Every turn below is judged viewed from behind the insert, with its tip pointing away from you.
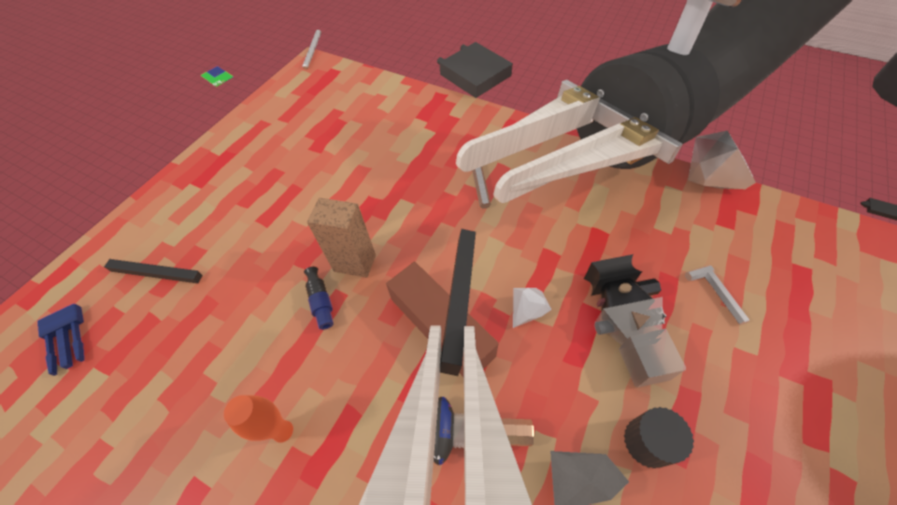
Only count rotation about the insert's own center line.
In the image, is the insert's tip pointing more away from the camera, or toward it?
Away
